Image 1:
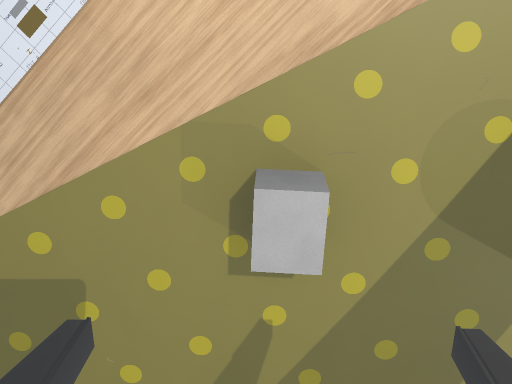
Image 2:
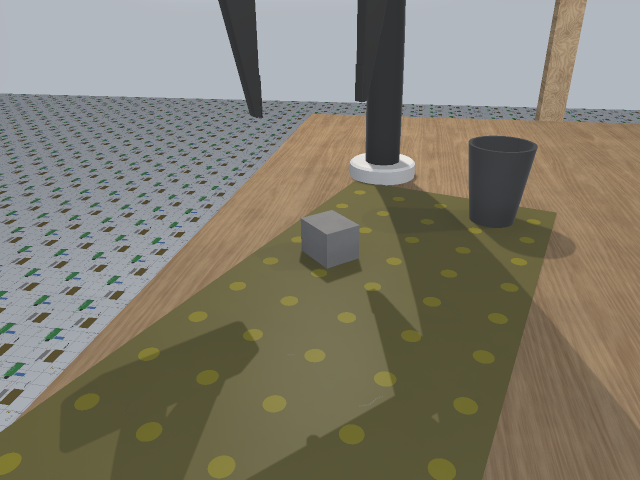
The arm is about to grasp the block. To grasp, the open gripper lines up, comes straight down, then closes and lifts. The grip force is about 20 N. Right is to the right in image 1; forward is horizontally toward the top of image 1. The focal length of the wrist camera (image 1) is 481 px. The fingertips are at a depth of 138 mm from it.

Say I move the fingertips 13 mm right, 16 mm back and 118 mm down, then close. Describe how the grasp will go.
It's held firmly, and lifts cleanly.

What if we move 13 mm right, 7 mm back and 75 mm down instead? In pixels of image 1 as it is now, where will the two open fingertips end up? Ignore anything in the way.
[184, 244] and [420, 248]

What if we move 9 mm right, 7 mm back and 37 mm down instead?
[155, 288] and [439, 293]
